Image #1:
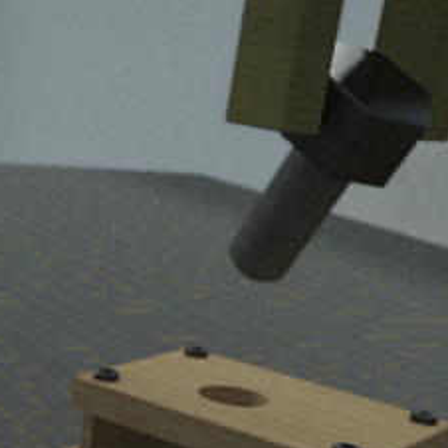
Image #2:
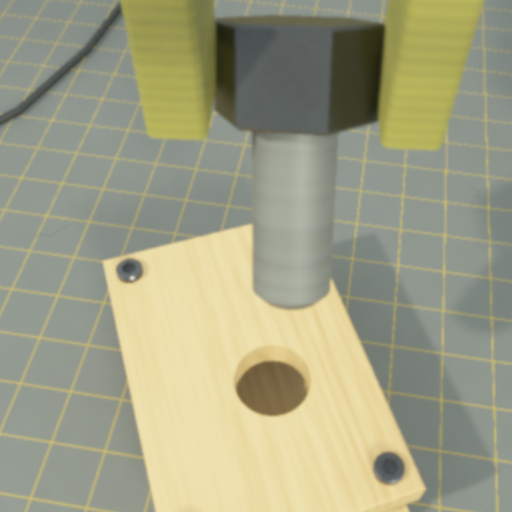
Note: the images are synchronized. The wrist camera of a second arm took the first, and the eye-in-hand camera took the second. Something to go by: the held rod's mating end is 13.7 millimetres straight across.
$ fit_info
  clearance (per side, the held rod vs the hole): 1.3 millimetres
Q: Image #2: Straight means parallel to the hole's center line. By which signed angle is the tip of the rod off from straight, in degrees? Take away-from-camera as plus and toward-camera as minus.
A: -31.3°
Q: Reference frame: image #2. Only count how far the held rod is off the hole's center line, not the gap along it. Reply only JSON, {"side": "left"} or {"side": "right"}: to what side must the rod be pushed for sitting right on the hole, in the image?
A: {"side": "left"}
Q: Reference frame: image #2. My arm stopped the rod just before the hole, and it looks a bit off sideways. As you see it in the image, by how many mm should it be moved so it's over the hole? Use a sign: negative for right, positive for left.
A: +3.0 mm
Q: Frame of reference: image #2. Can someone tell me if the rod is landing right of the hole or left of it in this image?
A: It's landing right of it.
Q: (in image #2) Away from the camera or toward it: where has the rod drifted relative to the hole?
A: Away from it
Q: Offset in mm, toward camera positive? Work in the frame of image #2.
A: -1.8 mm
